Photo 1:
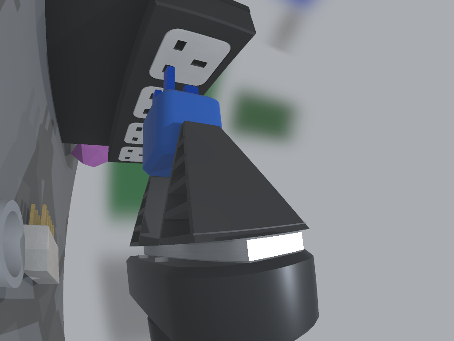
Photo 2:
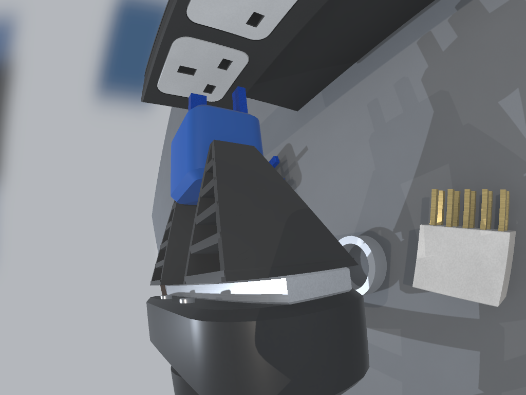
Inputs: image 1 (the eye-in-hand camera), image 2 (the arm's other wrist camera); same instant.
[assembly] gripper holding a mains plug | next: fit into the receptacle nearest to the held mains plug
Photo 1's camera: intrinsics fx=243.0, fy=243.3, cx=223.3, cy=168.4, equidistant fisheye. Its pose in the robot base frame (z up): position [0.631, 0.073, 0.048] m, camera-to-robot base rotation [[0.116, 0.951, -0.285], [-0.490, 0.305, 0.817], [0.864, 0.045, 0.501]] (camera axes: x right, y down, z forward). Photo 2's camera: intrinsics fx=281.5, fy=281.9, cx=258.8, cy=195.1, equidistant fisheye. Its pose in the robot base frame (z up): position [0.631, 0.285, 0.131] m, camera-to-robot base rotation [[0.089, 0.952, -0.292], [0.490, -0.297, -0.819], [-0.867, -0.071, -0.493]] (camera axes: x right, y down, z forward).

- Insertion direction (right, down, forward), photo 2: [-0.09, -0.95, 0.29]
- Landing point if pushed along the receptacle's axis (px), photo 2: [211, 72]
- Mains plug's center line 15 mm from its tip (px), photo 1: [178, 106]
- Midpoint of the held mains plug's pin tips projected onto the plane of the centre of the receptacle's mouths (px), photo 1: [177, 61]
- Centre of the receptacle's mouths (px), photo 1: [187, 61]
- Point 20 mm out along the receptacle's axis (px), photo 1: [189, 86]
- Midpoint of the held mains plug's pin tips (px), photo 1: [178, 84]
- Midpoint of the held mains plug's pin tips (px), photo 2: [211, 98]
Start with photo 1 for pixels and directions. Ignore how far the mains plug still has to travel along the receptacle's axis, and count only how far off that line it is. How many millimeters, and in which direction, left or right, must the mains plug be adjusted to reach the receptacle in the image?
6 mm, right
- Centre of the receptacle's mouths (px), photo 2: [200, 73]
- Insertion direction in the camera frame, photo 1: [-0.12, -0.95, 0.29]
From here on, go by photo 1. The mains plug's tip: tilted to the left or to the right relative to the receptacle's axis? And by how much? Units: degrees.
1° right
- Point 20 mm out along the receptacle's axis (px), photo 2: [199, 103]
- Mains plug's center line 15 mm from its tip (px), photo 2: [212, 124]
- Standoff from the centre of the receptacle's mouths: 18 mm
